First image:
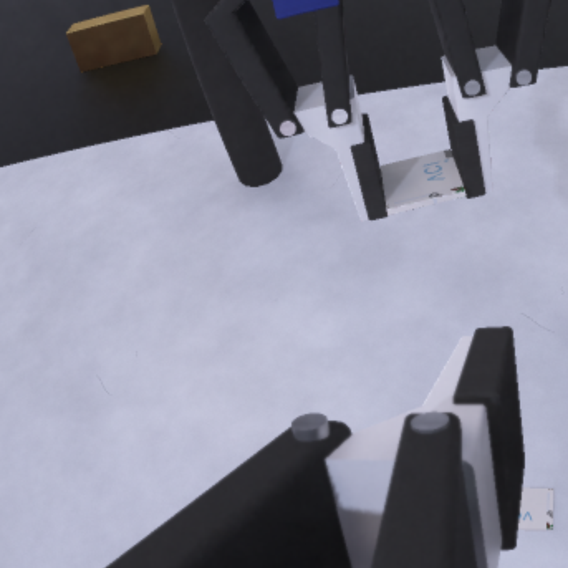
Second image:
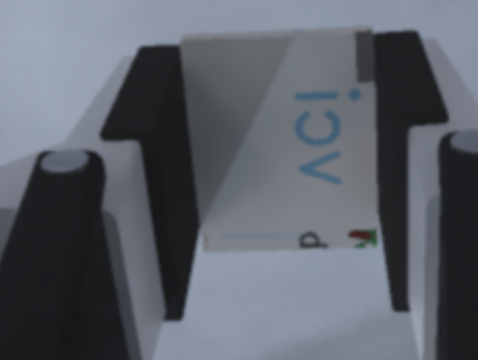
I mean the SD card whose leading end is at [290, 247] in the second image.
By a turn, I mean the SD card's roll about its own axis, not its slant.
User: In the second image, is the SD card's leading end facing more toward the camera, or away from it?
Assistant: away
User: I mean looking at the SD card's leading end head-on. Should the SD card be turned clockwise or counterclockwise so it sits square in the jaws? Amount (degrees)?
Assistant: 1° clockwise
